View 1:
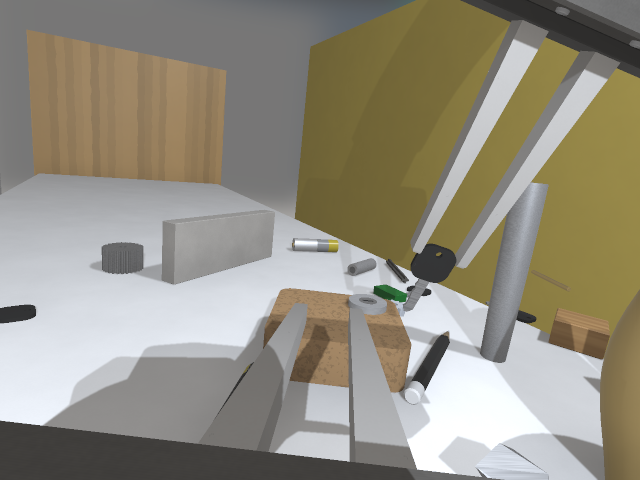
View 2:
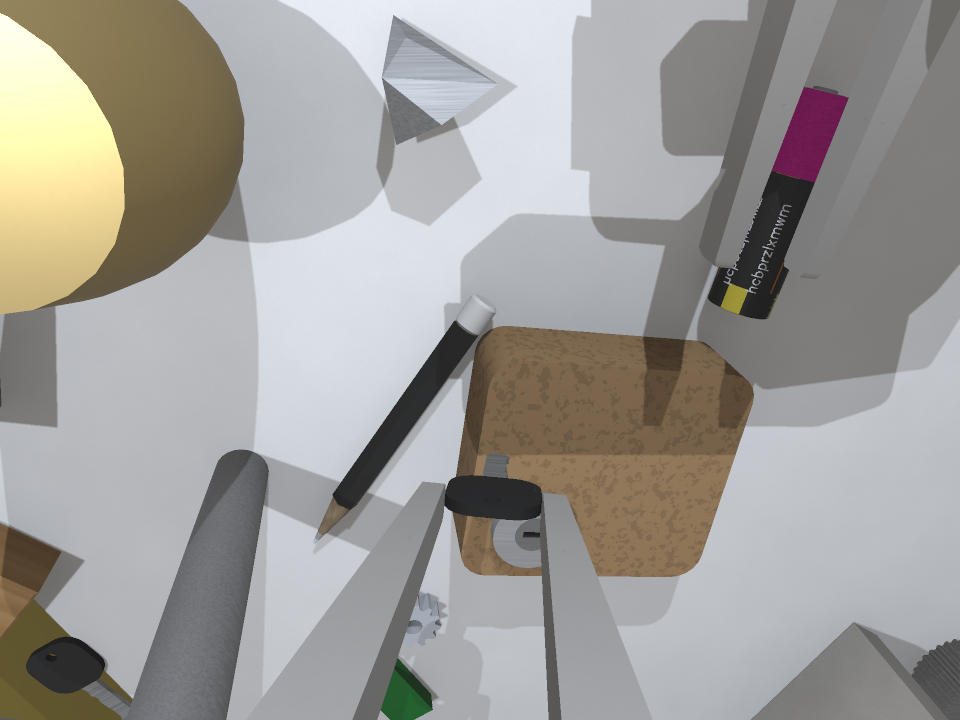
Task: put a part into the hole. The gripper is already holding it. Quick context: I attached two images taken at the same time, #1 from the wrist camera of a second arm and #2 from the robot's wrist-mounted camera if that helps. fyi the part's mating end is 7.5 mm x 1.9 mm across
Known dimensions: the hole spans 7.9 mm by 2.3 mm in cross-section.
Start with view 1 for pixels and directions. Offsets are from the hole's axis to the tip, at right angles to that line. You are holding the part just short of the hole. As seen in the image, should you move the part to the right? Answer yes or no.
No
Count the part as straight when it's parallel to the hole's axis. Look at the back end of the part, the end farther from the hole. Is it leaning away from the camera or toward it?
Toward it
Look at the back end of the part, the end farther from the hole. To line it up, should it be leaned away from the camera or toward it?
Away
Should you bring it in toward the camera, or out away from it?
Out away from it
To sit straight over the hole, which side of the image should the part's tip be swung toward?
Right
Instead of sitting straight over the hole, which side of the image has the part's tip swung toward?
Left
